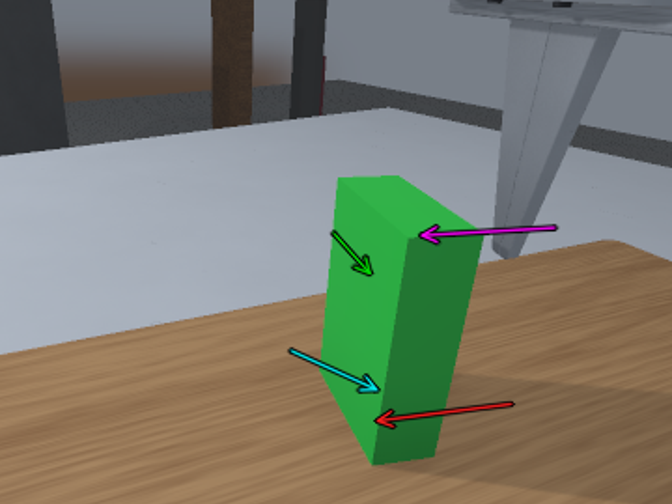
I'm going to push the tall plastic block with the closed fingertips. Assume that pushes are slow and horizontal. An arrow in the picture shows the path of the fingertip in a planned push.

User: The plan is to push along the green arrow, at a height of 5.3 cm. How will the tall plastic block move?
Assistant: It slides along with almost no turn.
